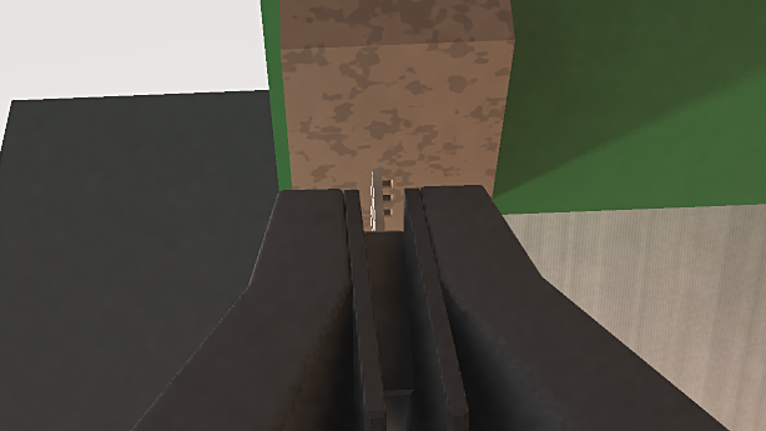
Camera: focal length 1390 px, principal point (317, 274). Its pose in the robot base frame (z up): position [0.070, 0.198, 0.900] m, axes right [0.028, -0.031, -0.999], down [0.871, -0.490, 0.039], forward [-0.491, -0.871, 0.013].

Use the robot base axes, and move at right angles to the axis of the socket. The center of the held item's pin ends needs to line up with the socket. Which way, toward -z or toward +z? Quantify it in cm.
-z, 0.13 cm
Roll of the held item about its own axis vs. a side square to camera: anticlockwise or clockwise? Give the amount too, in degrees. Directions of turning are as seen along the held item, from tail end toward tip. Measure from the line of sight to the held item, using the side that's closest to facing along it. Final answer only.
clockwise, 4°
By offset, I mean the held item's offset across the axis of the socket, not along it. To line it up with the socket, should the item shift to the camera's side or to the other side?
the other side
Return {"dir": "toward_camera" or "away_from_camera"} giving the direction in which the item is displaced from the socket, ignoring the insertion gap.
{"dir": "toward_camera"}
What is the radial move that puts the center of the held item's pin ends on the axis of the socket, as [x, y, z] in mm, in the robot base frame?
[0.0, -11.6, -1.3]
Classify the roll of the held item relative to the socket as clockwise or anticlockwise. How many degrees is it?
clockwise, 1°
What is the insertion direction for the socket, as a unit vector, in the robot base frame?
[-1.00, 0.00, 0.00]
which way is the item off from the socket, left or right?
left
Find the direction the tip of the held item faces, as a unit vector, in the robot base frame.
[-1.00, 0.01, 0.00]
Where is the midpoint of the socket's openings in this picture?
(385, 198)
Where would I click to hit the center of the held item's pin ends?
(375, 187)
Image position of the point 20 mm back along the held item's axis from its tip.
(388, 403)
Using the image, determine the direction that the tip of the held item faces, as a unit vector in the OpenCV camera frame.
[-0.03, -0.88, 0.48]
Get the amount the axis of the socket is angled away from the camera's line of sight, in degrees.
58°
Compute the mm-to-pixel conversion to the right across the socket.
10.6
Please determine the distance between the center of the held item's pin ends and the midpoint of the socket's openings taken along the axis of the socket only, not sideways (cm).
0.61 cm
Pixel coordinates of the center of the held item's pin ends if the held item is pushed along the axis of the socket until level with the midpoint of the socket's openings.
(372, 128)
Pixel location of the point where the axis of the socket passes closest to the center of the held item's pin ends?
(388, 254)
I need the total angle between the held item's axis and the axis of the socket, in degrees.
1°
